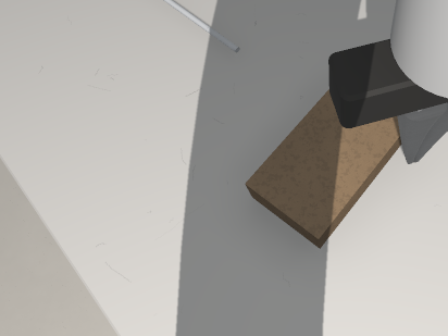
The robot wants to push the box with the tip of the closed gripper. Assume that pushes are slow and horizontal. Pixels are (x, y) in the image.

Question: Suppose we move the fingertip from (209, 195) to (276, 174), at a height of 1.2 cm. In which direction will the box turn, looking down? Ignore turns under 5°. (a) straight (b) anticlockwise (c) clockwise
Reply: b
